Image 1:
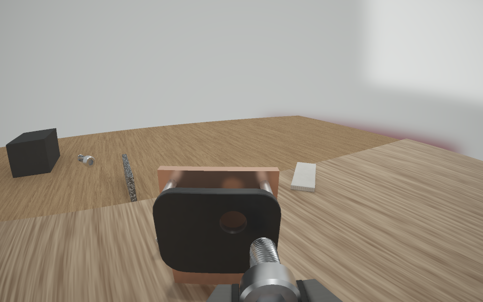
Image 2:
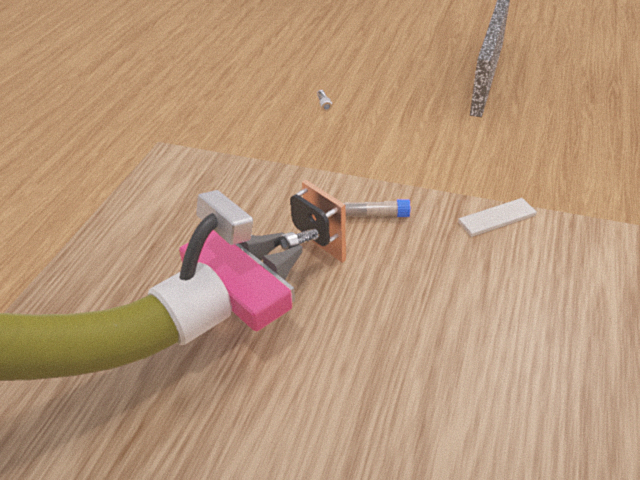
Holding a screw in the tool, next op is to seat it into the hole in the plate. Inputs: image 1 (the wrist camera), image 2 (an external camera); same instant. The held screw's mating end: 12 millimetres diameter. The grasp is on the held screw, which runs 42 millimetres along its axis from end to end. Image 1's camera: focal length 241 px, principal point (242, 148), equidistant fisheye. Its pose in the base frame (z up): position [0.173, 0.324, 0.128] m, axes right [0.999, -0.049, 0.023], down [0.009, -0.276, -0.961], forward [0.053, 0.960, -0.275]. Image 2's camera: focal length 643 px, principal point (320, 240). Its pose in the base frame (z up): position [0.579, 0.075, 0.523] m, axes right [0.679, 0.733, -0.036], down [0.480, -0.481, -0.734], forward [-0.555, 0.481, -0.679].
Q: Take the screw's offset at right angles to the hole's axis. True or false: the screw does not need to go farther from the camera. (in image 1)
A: True
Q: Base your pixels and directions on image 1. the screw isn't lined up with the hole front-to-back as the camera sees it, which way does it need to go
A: forward, toward the camera
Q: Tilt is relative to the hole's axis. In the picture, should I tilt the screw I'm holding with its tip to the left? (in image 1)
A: Yes
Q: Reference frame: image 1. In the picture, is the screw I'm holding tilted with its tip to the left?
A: No
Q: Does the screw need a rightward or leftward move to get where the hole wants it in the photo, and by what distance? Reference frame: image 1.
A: Leftward, 11.9 mm
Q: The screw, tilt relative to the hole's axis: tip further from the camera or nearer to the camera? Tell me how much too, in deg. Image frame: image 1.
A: Further, 15°
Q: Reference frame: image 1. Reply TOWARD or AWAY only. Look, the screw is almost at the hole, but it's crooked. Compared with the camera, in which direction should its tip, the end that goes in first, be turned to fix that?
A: TOWARD
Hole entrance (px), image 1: (233, 222)
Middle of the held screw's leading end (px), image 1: (262, 248)
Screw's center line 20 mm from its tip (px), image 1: (265, 270)
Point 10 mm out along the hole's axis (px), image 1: (233, 235)
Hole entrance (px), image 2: (312, 218)
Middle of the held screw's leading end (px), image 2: (315, 233)
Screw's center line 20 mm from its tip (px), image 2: (300, 238)
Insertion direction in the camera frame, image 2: [0.73, -0.48, 0.48]
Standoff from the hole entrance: 8.2 mm
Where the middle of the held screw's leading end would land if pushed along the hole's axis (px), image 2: (320, 230)
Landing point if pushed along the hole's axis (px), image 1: (260, 237)
